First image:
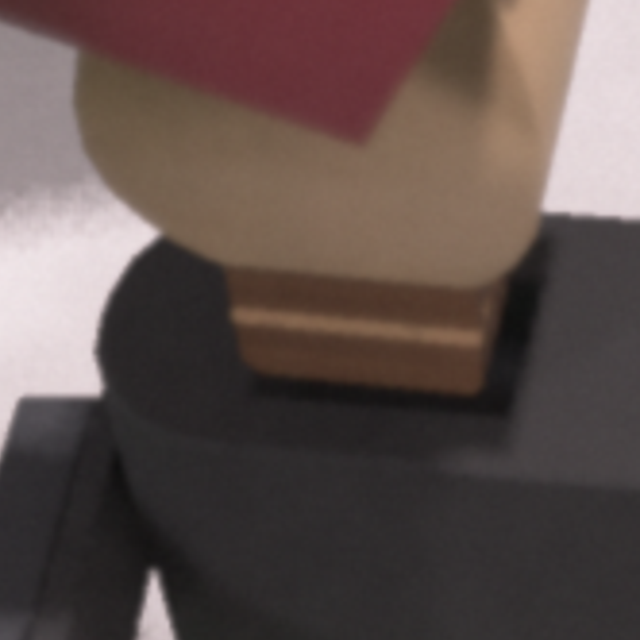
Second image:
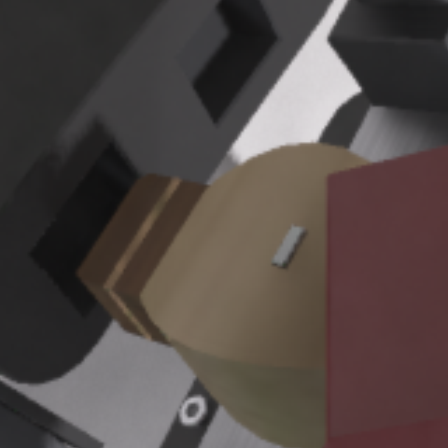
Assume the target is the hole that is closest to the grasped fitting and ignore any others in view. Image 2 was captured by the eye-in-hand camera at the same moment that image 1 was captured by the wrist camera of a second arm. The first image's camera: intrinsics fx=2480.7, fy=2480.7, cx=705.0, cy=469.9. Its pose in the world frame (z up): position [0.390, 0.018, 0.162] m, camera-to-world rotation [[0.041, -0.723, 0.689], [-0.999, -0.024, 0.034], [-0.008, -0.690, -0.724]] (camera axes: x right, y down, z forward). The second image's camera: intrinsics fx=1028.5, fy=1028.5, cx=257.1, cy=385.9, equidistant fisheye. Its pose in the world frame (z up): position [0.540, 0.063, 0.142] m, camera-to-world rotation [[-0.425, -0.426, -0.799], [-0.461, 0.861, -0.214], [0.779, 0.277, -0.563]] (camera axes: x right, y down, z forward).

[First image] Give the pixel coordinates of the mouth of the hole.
(401, 334)
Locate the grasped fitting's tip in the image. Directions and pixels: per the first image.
(382, 326)
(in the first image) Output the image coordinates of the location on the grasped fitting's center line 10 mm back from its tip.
(364, 176)
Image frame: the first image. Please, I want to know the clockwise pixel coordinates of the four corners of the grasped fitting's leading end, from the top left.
(296, 262), (499, 282), (472, 393), (261, 372)
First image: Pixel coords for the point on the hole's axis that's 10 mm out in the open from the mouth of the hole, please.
(378, 184)
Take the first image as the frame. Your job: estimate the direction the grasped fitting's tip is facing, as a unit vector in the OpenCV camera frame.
[-0.02, 0.64, 0.77]
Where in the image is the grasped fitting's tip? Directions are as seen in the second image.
(126, 249)
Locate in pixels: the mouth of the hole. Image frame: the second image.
(98, 229)
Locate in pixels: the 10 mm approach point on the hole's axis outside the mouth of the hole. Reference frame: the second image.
(182, 253)
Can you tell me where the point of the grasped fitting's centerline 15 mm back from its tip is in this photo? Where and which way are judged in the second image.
(264, 287)
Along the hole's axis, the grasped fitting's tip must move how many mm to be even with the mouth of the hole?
2 mm
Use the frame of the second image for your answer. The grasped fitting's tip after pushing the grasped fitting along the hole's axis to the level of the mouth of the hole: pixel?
(107, 244)
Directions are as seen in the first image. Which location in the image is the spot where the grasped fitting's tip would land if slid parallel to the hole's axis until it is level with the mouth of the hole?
(387, 360)
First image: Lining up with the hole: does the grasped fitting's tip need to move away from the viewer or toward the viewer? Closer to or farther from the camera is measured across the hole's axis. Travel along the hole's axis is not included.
Away
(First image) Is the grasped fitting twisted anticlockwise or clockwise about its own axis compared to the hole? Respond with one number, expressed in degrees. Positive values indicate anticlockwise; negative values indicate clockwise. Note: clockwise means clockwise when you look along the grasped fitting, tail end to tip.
1
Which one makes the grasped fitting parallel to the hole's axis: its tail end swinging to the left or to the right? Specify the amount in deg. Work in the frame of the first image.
Left, 1°
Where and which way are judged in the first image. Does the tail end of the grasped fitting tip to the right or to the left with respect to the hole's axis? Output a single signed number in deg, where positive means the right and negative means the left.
1
